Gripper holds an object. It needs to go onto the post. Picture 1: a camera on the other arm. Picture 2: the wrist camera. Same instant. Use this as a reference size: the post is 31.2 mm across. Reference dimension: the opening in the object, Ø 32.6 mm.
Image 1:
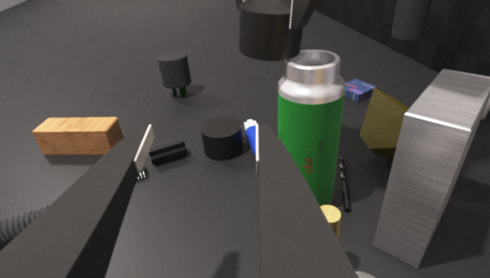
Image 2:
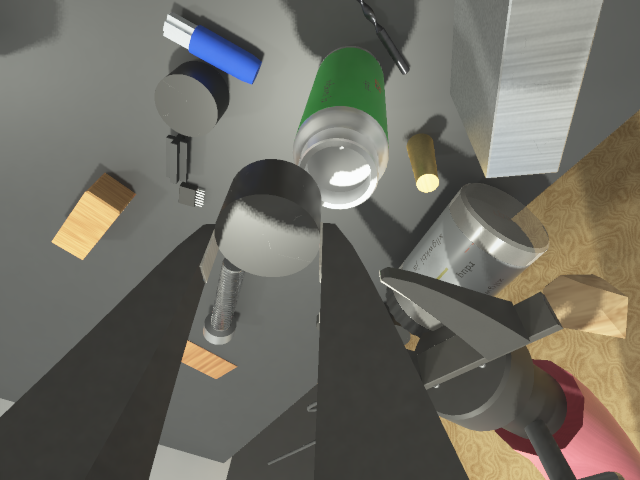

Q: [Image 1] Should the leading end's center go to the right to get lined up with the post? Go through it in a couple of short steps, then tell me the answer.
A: Leading end at [269, 49], post at [312, 58]
Gap along the axis ≈ 2.7 mm
Pushed straight on, it lands at [269, 54]
Its miss has a component of 42.8 px to the left
Scale that way ≈ 1.72 px/mm
Offset = 42.8 / 1.72 = 24.9 mm
Answer: yes
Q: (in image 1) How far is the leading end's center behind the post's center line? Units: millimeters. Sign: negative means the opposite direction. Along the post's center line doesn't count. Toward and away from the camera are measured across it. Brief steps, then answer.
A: Image 1: leading end at [269, 49], post at [312, 58]
Image 2: leading end at [275, 200], post at [337, 177]
Let g be the gap along the axis, d the offset away from image 1's camera, and s the offset to the right in image 1
s ≈ -24.9 mm
In image 1 it looks 4.9 mm out along the axis: 0.94 g + 0.33 d + 0.02 s = 4.9
In image 2 it looks 12.2 mm out along the axis: 0.53 g - 0.57 d - 0.63 s = 12.2
Solving: g = 2.7 mm, d = 8.6 mm
Answer: +8.6
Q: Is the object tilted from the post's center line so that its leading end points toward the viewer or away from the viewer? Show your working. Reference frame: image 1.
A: If it were straight, the object would be seen about 72° from end-on
It's seen about 70° from end-on
Its back end leans 72 - 70 = 2° toward the viewer, so its leading end points away from the viewer
Answer: away
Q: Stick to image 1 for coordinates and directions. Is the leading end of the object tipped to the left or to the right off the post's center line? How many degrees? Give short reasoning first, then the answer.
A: Leading end at [269, 49]
20 mm back along its center line: [271, 14]
If it were straight, that would be at [268, 14]
The difference has a component of 3.1 px to the right
At about 1.78 px/mm, that's 3.1 / 1.78 = 1.7 mm
Its back end leans asin(1.7 / 20) = 5° that way, so its leading end points to the left
Answer: left, 5 deg
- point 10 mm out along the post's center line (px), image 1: [313, 40]
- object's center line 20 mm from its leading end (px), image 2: [269, 230]
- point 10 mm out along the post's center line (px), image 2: [335, 191]
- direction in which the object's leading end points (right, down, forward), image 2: [0.02, -0.63, 0.78]
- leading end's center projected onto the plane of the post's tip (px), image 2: [276, 196]
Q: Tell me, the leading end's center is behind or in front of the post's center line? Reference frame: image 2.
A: behind
